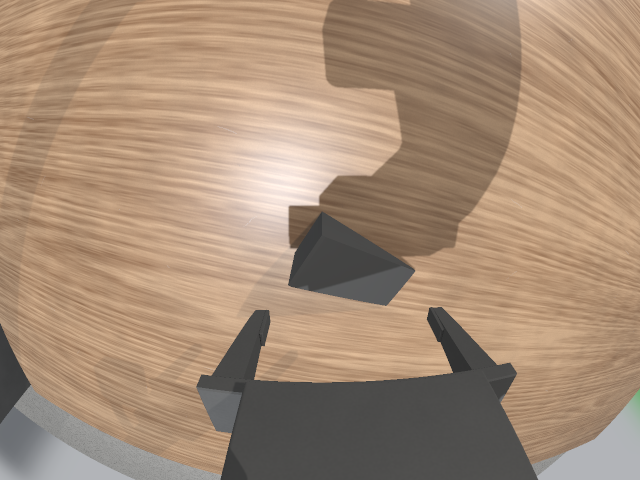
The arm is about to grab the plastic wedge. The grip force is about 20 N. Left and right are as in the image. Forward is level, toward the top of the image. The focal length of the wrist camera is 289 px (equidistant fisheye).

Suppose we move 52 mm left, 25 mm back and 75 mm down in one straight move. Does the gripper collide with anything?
Yes.

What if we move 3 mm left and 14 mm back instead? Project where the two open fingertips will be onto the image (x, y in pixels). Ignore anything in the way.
(267, 339) and (417, 337)

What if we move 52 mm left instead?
(165, 308) and (311, 316)

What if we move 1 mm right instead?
(271, 315) and (428, 313)

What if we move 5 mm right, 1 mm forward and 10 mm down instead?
(283, 300) and (430, 298)
